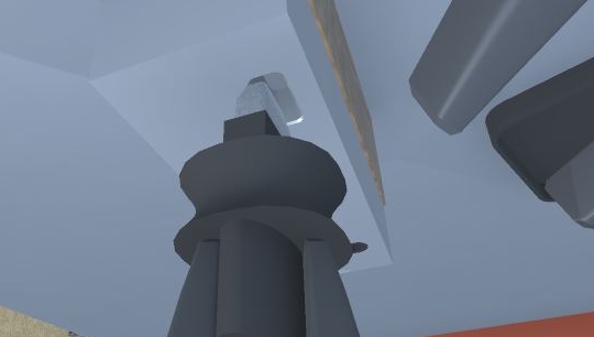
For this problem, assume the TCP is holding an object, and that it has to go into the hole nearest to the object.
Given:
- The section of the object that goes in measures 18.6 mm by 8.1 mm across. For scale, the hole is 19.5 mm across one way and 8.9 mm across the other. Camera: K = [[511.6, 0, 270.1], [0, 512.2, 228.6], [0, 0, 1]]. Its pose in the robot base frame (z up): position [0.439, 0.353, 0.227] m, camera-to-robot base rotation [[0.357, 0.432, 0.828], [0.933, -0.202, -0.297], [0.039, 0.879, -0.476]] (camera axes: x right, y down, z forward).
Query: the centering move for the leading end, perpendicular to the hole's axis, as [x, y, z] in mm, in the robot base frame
[8.3, 0.5, 0.0]

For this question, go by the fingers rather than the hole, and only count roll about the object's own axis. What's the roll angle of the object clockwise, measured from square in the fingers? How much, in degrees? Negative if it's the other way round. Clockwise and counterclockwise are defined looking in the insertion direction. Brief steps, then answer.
Across its leading end, its midline runs from (253, 103) to (274, 98)
Square in the fingers, that would run from (252, 101) to (275, 101)
So it's rolled about 22° counterclockwise
Answer: -22

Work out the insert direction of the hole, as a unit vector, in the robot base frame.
[0.00, 0.00, -1.00]

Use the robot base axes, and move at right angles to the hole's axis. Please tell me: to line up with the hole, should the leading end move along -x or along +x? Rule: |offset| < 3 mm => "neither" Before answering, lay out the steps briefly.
Move right ≈ 3.2 mm, along [0.32, 0.95, 0.00]
Move to the far side ≈ 7.7 mm, along [0.95, -0.32, 0.00]
x: 3.2 × 0.32 + 7.7 × 0.95 = 8.3 mm
Answer: +x

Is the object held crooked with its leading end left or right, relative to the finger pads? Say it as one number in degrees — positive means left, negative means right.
0

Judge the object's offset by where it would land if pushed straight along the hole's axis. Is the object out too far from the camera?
No

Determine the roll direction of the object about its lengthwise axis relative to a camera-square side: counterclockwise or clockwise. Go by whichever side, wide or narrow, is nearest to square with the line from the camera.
counterclockwise

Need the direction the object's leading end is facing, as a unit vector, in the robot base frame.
[0.01, 0.03, -1.00]

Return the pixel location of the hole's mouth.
(276, 101)

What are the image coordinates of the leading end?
(264, 101)

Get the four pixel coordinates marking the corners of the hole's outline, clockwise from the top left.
(246, 82), (279, 71), (303, 119), (273, 128)

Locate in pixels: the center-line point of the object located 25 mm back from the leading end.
(264, 186)

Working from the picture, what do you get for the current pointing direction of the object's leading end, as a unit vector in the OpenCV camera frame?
[-0.01, -0.88, 0.47]

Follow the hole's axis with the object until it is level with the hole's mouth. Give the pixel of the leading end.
(263, 81)

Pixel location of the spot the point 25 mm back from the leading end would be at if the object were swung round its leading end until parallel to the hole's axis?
(267, 185)

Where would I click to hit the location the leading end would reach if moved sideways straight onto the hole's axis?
(277, 120)

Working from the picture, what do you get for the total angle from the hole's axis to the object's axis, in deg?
2 degrees
